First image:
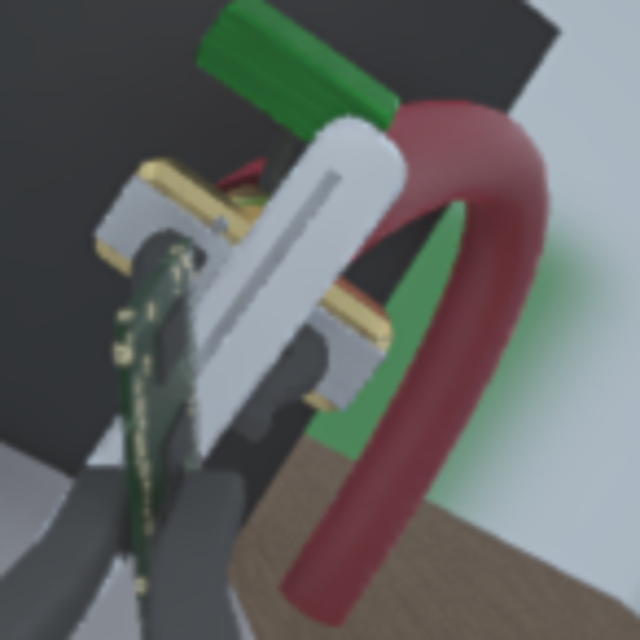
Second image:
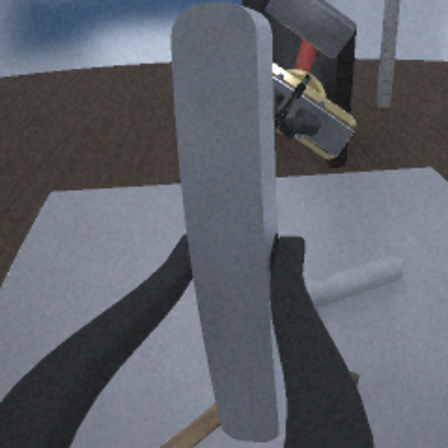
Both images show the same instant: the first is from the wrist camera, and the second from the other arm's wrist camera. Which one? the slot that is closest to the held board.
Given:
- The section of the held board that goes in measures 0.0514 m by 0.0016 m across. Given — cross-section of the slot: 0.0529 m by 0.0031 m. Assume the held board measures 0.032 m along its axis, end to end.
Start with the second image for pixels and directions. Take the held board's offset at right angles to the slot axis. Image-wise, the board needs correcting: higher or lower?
Higher
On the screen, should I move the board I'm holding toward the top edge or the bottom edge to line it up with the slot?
top
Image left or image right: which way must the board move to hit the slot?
Image right
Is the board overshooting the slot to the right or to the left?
left
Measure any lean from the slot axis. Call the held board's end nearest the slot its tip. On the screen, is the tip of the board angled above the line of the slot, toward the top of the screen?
Yes
